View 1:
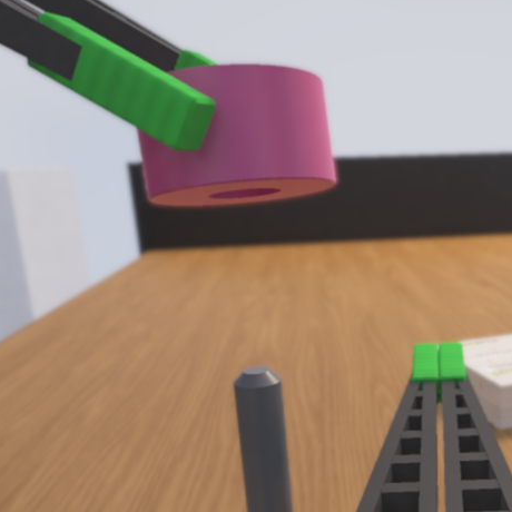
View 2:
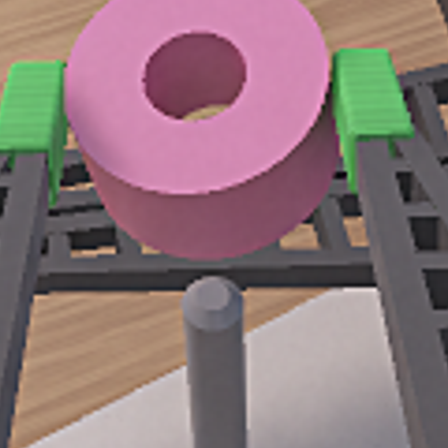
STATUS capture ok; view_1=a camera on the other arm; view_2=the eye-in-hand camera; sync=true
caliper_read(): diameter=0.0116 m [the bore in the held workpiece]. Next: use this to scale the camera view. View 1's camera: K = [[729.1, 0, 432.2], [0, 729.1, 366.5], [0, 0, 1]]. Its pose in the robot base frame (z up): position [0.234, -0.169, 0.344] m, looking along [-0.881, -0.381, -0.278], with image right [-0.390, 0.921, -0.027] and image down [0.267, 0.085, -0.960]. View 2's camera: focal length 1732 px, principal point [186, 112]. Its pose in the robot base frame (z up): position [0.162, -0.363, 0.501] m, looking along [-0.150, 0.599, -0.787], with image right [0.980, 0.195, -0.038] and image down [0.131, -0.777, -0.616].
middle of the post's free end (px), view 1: [256, 370]
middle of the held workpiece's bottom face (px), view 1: [244, 193]
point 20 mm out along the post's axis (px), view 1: [245, 254]
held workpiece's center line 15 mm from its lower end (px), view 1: [230, 96]
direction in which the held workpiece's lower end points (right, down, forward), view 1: [0.11, 0.98, 0.14]
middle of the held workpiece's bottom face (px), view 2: [214, 148]
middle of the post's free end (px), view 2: [212, 295]
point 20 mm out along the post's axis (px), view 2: [208, 207]
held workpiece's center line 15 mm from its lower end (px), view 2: [195, 80]
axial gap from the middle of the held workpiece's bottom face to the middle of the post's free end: 29.9 mm
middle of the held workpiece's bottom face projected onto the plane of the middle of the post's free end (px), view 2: [220, 285]
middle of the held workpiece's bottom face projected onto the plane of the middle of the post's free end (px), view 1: [262, 372]
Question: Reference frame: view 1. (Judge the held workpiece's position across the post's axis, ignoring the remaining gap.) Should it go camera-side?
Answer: No.
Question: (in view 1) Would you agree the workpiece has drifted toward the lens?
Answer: Yes
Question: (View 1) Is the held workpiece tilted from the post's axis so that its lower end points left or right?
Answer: right
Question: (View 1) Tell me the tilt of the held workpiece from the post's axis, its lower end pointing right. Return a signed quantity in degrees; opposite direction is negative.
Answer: 2.9
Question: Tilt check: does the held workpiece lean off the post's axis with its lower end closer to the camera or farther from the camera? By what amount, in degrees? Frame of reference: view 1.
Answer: closer, 8.8 degrees
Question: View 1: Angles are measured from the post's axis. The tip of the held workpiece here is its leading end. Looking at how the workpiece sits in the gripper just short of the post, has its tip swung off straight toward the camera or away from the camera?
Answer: Its tip has swung 8.8° toward the camera.
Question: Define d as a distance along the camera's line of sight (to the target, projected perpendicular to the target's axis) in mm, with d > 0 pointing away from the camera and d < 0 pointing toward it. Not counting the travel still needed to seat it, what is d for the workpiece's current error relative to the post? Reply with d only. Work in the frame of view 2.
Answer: 1.5
